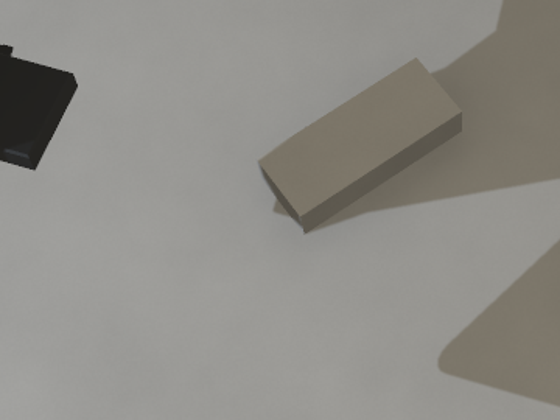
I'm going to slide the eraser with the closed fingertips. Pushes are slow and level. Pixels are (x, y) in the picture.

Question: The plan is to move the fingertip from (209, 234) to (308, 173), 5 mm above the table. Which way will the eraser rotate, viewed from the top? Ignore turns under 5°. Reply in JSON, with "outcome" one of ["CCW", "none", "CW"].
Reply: {"outcome": "none"}
